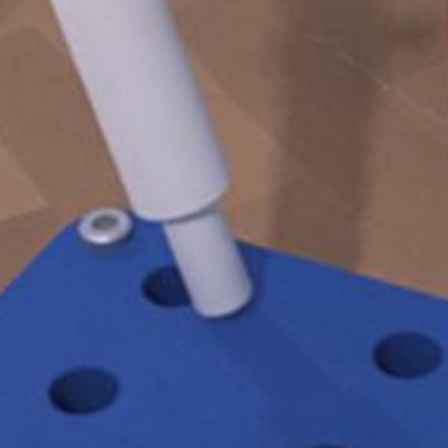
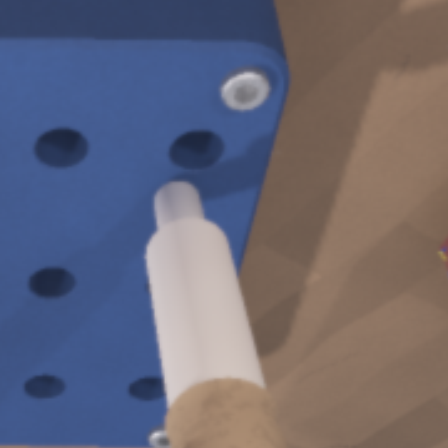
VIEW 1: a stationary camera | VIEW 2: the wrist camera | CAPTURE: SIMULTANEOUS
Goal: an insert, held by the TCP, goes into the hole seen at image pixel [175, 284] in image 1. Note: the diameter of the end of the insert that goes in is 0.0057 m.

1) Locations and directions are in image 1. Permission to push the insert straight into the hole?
Not yet. Tilt the insert's back end 13° to the right and 8° toward the viewer, pivoting on its tip. Shift the insert 4.5 mm to the left and 5.2 mm away from the viewer. Then guide it straight in.
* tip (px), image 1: [223, 298]
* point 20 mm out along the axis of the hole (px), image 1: [155, 117]
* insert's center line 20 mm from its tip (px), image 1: [156, 122]
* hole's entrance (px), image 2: [197, 151]
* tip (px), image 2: [176, 200]
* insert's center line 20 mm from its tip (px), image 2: [194, 289]
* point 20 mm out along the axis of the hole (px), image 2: [213, 274]
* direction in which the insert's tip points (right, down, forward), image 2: [0.03, -0.62, 0.79]
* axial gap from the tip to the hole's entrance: 1.7 mm
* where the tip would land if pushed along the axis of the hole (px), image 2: [175, 190]
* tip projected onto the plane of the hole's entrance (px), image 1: [225, 312]

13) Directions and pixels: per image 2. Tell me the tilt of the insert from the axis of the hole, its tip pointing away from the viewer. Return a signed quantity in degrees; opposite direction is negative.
15

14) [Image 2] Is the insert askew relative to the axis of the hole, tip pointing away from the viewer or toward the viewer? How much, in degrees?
15° away
